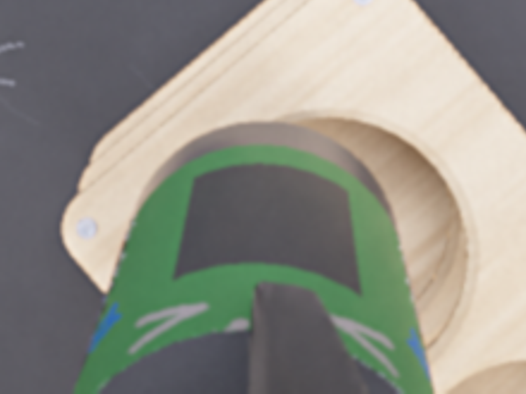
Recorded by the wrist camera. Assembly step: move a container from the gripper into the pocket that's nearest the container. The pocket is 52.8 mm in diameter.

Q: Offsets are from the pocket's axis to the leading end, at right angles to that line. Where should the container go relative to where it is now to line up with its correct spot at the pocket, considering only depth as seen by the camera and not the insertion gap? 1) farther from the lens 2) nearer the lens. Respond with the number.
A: 1
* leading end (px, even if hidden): (263, 251)
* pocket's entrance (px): (329, 256)
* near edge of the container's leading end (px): (253, 128)
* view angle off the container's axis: 22°
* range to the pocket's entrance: 26.2 cm
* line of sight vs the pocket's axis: 20°
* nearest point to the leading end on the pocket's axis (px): (331, 268)
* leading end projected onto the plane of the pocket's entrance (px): (263, 239)
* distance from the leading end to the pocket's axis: 13.0 mm
